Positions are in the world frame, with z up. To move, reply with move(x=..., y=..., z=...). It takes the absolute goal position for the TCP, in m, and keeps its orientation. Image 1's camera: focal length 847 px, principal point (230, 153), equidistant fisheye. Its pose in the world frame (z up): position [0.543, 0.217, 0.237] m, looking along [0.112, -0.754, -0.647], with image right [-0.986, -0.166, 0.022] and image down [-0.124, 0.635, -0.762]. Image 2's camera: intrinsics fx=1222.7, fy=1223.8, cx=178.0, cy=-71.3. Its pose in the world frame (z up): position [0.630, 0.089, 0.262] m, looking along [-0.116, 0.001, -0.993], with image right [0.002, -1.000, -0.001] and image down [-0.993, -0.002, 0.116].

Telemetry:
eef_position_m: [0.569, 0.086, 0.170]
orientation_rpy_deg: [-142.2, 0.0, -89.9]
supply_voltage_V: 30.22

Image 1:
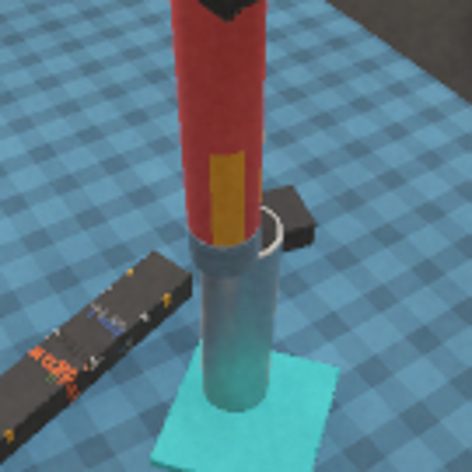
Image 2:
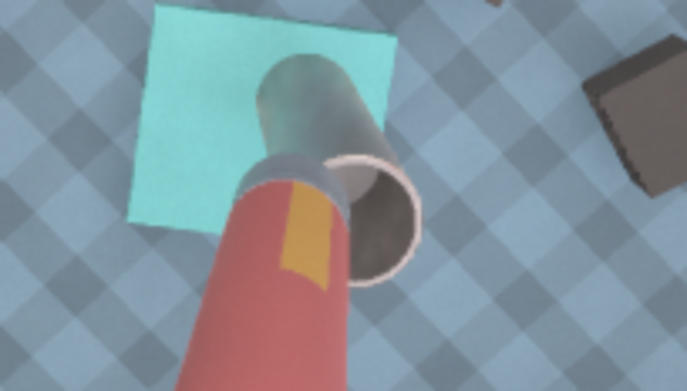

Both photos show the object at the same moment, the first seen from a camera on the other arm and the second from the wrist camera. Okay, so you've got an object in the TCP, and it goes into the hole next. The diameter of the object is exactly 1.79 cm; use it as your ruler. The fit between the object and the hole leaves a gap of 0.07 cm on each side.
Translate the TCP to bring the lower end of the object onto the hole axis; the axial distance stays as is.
move(x=0.566, y=0.076, z=0.170)
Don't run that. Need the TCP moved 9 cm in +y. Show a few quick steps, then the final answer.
Now at [0.569, 0.086, 0.170]
Move by [0.000, 0.090, 0.000]
x: 0.569 + 0.000 = 0.569
y: 0.086 + 0.090 = 0.176
z: 0.170 + 0.000 = 0.170
Answer: move(x=0.569, y=0.176, z=0.170)
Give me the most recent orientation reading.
[-142.2, 0.0, -89.9]
